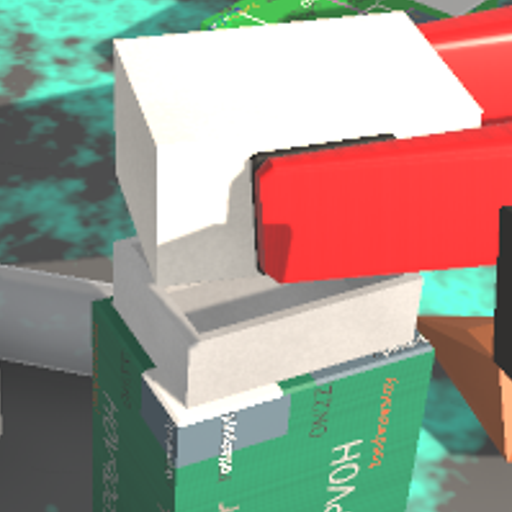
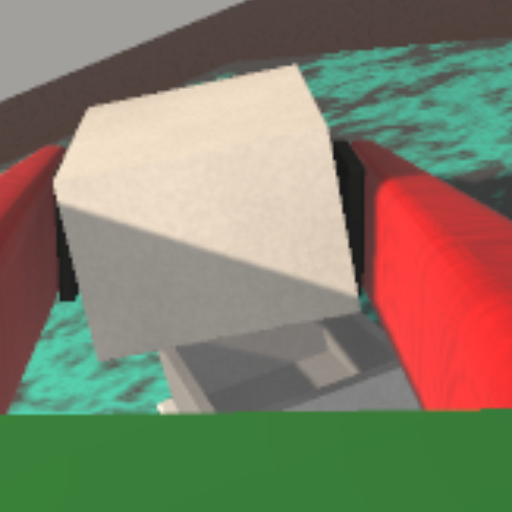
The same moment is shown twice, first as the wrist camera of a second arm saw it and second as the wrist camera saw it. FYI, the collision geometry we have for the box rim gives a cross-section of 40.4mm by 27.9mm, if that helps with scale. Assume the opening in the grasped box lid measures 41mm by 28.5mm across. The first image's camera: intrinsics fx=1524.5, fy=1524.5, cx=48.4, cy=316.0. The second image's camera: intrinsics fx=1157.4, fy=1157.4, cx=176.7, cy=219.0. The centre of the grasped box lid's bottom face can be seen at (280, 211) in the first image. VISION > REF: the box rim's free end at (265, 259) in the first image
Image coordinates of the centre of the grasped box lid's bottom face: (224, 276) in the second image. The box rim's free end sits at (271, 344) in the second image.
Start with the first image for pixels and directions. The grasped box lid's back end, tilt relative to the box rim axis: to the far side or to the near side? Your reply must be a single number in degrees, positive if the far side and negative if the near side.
+3

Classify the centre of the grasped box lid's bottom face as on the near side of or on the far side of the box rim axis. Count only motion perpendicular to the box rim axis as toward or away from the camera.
near side

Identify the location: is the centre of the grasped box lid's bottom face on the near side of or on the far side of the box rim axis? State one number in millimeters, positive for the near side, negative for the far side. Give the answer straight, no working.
+3.5
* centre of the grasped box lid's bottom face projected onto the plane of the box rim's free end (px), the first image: (274, 273)
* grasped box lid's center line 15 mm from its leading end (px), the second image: (202, 174)
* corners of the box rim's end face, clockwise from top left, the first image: (113, 241), (332, 184), (423, 277), (189, 345)

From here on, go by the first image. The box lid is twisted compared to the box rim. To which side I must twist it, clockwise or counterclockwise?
Counterclockwise

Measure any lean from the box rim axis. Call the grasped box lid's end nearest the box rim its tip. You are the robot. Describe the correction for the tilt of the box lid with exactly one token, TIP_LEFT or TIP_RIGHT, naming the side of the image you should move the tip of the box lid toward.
TIP_LEFT
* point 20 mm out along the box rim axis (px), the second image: (235, 214)
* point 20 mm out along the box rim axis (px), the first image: (274, 153)
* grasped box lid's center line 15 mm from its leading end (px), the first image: (285, 124)
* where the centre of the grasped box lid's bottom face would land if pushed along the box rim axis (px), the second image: (245, 352)
